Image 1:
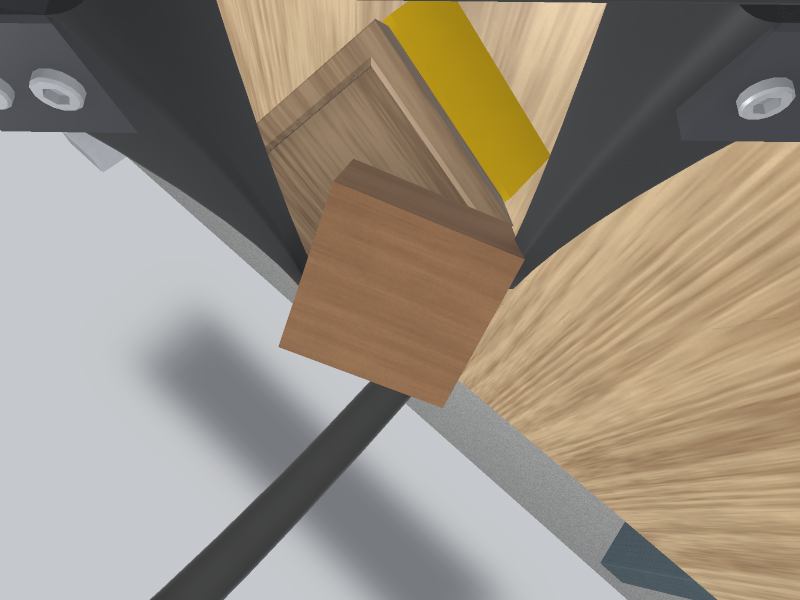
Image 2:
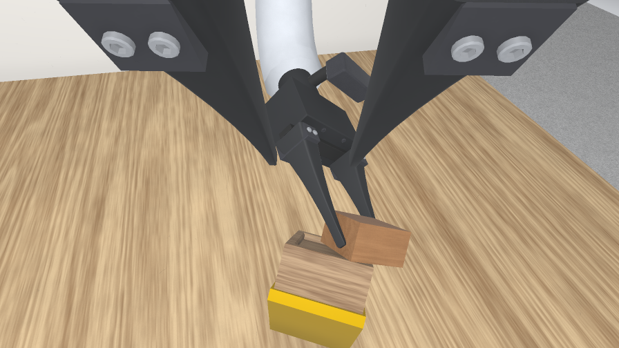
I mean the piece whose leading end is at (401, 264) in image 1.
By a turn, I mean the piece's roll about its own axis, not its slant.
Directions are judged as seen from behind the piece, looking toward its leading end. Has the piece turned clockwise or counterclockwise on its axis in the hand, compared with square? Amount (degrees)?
21° clockwise
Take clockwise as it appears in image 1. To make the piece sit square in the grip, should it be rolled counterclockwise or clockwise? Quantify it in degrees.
21° counterclockwise
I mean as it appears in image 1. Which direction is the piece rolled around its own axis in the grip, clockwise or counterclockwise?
clockwise
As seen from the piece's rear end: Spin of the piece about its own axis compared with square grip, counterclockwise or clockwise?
clockwise
